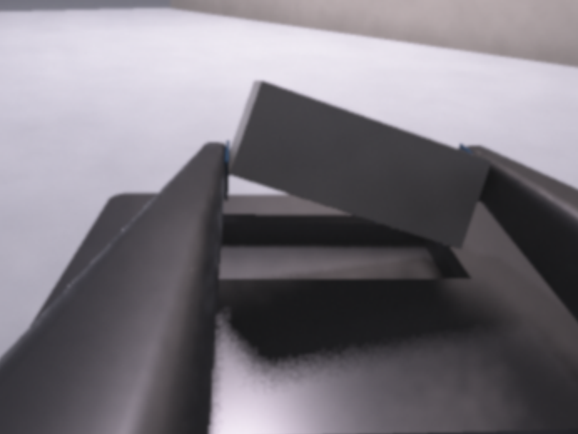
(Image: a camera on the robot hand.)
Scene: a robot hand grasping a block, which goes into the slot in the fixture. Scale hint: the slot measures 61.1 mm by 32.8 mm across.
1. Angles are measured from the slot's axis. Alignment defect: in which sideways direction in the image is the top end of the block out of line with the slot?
Right
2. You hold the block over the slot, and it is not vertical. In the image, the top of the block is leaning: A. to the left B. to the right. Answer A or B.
B
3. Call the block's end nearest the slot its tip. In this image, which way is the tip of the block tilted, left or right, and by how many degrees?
Left, 16 degrees
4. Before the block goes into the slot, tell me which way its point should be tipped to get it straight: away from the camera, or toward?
Away
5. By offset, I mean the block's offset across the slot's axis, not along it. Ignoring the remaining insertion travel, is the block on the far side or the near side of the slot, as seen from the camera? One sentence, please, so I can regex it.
It is on the near side.
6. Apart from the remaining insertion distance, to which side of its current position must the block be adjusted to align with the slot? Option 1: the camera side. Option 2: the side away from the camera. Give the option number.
2
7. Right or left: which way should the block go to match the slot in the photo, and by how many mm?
Left, 1 mm
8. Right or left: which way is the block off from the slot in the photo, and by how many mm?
Right, 1 mm
